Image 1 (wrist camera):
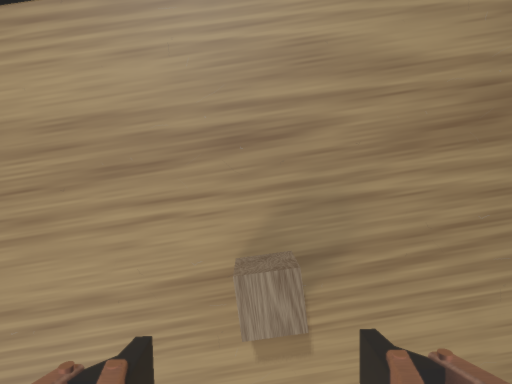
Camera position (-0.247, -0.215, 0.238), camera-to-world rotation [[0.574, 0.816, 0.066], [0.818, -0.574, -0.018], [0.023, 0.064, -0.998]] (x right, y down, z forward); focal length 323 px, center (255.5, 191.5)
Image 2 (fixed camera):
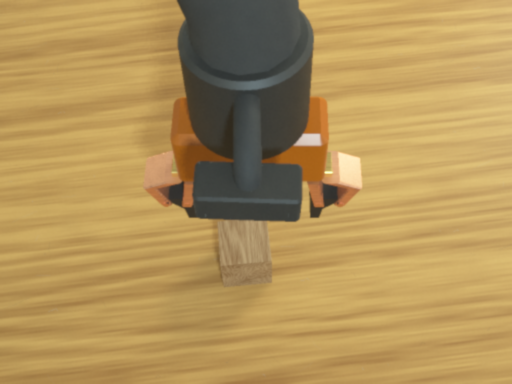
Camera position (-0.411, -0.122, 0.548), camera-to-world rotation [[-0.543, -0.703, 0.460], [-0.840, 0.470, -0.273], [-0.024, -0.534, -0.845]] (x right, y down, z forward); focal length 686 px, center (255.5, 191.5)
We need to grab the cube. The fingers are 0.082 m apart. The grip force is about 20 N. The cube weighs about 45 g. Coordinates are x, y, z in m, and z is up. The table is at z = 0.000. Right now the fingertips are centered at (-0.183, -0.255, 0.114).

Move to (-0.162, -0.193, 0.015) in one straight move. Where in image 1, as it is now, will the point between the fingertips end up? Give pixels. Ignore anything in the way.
(343, 252)

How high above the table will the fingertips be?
0.015 m

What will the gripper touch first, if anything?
The cube
